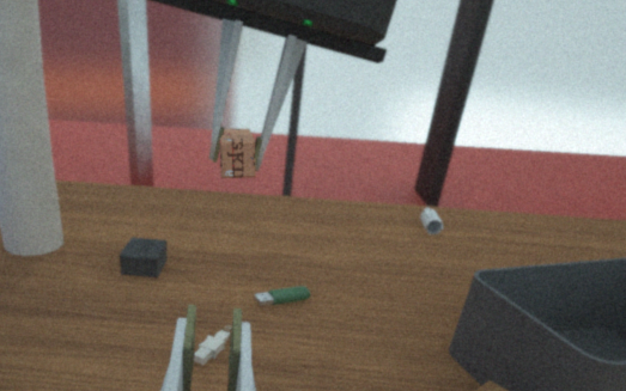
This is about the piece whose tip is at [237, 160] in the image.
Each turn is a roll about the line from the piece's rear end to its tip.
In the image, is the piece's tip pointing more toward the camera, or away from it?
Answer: toward

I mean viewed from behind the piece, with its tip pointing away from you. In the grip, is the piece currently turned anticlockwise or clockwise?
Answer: clockwise

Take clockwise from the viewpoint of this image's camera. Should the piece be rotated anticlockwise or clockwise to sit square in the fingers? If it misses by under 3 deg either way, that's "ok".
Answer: clockwise

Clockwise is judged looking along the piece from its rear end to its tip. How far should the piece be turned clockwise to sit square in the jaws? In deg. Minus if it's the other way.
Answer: -15

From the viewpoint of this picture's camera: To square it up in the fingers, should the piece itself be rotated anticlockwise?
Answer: no
